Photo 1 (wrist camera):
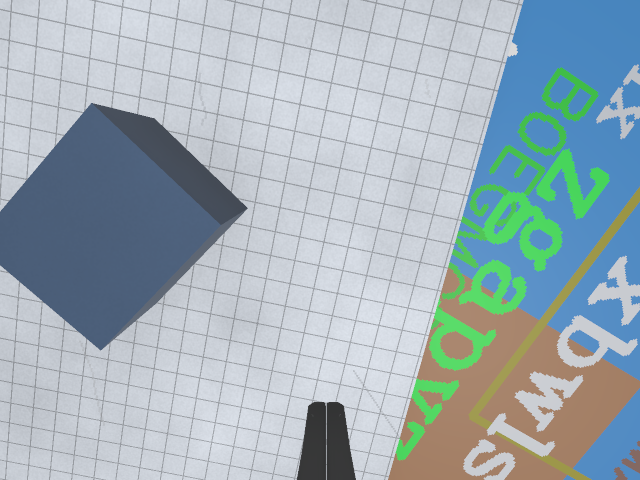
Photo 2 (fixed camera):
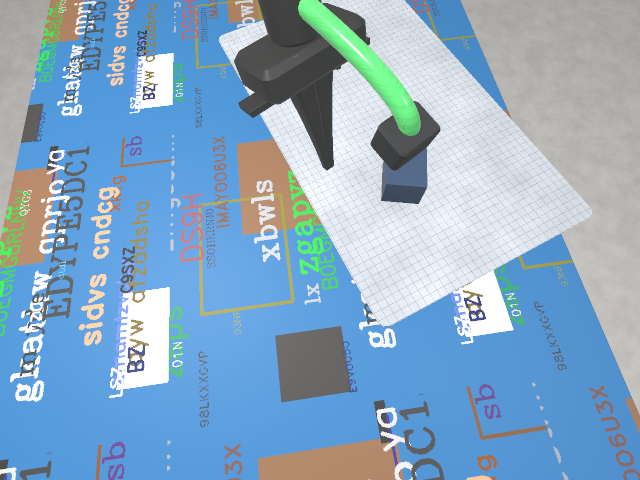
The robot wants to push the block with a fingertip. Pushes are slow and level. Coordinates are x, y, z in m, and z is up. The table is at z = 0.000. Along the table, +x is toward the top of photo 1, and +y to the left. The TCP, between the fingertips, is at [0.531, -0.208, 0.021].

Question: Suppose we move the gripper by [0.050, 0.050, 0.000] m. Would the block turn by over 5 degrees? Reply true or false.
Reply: false

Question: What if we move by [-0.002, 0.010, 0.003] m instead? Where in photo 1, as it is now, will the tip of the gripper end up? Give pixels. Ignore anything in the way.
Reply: [290, 422]

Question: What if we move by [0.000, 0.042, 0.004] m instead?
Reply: [180, 416]

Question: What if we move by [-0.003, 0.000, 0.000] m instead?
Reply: [326, 417]
